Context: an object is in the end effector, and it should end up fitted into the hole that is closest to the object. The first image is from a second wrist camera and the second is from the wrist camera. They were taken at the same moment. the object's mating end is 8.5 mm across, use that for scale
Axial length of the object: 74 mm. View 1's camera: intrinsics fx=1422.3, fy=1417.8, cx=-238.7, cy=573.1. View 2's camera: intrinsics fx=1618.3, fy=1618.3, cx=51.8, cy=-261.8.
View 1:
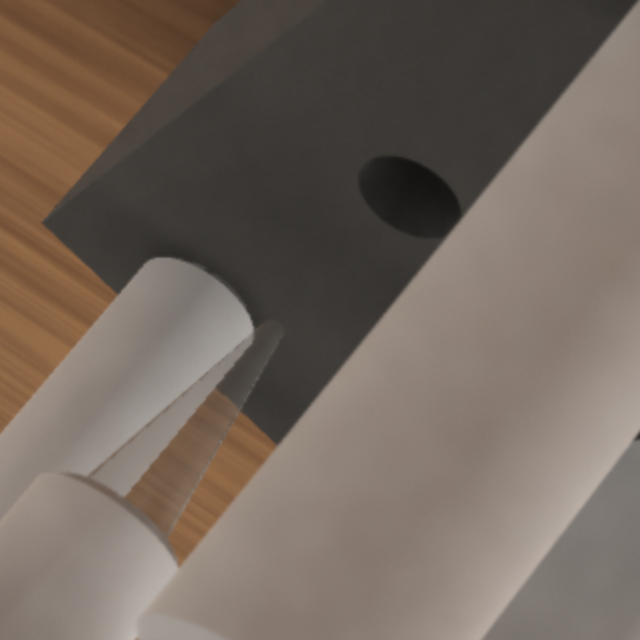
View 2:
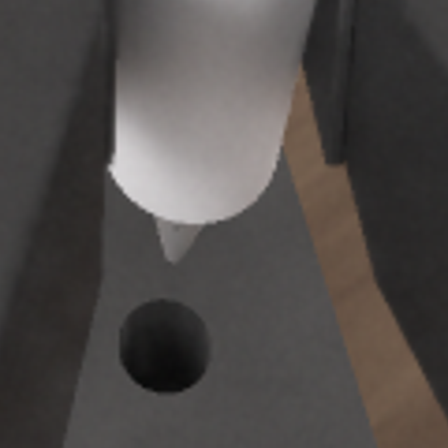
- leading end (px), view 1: (275, 326)
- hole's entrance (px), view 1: (408, 198)
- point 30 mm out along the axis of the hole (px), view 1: (184, 471)
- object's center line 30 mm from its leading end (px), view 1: (48, 602)
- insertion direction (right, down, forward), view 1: [0.65, -0.75, 0.14]
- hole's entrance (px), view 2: (164, 345)
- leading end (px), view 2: (174, 253)
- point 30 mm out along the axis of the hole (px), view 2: (184, 214)
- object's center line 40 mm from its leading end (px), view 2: (206, 29)
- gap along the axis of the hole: 14.3 mm
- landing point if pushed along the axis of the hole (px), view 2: (165, 312)
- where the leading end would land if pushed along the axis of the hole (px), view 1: (377, 202)
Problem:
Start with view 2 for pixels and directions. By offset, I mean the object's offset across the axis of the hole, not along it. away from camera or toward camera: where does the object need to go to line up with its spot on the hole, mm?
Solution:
toward camera, 3.2 mm
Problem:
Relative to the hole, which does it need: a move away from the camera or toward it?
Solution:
toward
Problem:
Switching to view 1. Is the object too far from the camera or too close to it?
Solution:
Too far from the camera, by 2.8 mm.
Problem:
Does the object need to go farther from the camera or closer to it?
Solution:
Closer to the camera, by 2.8 mm.
